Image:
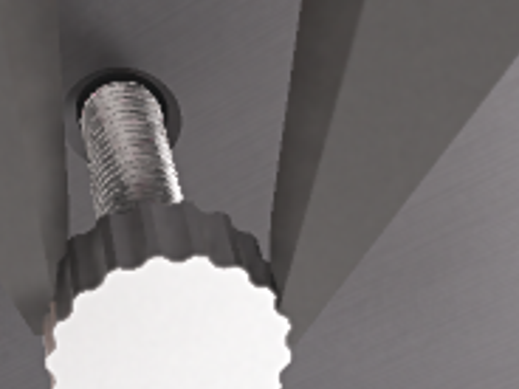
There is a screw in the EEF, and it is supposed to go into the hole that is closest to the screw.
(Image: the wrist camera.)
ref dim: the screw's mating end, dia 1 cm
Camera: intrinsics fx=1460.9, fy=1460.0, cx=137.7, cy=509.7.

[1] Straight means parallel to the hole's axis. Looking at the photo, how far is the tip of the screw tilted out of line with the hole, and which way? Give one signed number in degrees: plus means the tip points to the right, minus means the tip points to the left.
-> -8°

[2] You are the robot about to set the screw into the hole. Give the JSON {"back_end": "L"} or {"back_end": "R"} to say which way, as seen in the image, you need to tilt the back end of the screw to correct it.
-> {"back_end": "L"}

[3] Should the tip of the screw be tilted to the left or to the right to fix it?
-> The tip should be tilted to the right.

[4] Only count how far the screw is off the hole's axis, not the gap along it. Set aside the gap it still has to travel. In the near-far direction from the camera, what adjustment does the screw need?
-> Move it farther from the camera.

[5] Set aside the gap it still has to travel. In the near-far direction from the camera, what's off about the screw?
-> It's too near the camera.

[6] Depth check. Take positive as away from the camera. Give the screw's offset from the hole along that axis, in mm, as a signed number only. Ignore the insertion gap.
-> -2.1

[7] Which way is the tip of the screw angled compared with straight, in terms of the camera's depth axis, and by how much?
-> Away from the camera, 6°

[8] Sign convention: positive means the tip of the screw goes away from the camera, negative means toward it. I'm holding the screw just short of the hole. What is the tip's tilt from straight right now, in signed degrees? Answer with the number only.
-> 6

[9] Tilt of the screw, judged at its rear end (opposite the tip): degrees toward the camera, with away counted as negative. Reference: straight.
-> 6°
